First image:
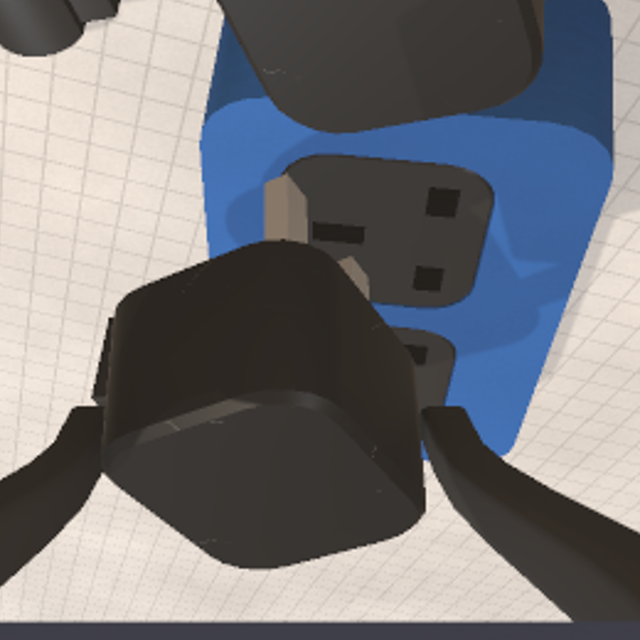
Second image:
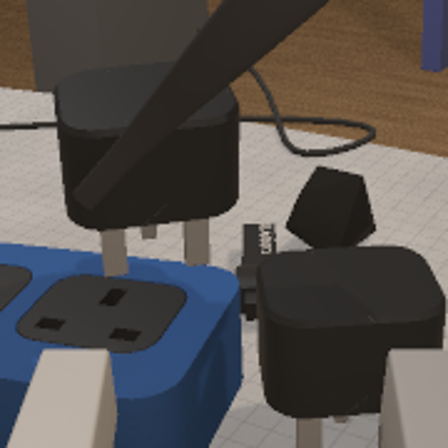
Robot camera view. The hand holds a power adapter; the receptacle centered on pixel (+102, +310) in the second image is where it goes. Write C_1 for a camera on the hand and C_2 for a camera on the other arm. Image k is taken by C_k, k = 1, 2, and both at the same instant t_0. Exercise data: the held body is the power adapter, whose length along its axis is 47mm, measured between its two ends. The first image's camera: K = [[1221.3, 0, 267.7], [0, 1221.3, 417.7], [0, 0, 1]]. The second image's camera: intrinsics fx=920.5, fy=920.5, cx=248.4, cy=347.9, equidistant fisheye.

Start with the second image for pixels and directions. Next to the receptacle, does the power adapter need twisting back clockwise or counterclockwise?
clockwise
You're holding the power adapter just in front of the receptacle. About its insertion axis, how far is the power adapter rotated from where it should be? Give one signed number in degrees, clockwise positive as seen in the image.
-30°
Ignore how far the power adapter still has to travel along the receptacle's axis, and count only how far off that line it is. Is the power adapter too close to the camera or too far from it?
Too far
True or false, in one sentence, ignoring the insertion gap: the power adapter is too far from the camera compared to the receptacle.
True, it is too far from the camera.
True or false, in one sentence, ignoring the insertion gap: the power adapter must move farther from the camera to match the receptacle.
False, it must not move farther from the camera.
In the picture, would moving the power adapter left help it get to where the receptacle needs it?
Yes
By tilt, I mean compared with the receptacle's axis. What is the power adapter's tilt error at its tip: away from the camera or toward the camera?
The tip is off by 9° away from the camera.
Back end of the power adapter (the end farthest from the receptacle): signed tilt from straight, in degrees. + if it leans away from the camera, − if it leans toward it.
-9°
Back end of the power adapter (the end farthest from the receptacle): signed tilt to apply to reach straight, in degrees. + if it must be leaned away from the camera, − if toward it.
9°
